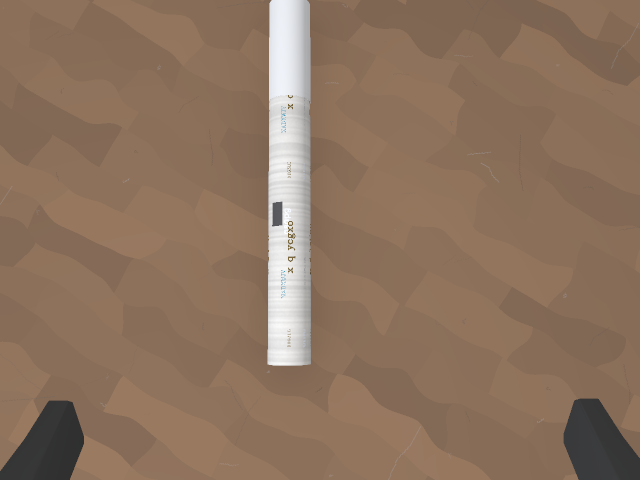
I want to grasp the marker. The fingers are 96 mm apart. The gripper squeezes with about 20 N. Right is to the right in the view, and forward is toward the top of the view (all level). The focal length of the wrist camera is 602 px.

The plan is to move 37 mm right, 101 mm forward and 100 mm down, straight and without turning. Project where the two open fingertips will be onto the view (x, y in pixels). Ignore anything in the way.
(293, 104) and (545, 102)

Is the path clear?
No
